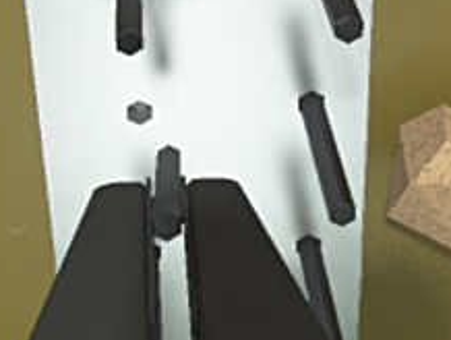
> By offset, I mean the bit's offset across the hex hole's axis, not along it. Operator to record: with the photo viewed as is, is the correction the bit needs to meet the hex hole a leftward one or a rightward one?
Leftward

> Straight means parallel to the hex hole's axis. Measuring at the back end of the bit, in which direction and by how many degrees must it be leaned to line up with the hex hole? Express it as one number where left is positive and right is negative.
-2°

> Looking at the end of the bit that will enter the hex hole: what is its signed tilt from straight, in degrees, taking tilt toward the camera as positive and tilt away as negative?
-19°
